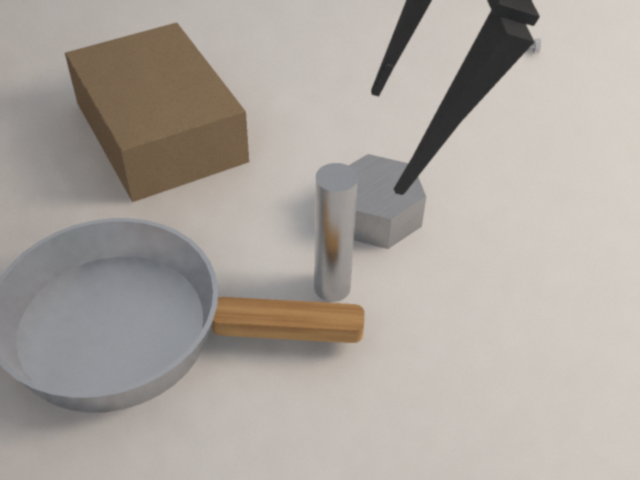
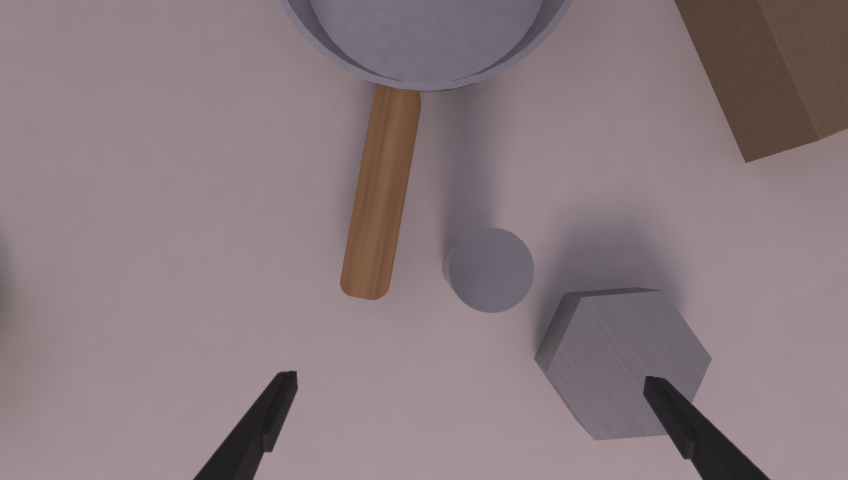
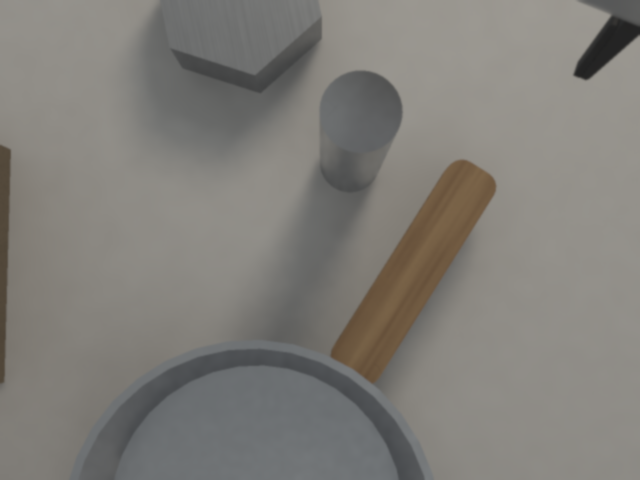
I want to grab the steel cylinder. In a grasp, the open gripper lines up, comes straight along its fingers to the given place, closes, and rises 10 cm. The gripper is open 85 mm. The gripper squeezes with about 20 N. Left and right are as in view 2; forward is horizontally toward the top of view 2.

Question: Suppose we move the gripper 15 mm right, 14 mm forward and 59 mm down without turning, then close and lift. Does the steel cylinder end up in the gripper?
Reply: No.

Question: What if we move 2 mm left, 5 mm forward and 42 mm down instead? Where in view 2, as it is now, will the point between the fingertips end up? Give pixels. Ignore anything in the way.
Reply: (454, 339)

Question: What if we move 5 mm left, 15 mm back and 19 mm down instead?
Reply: (446, 421)
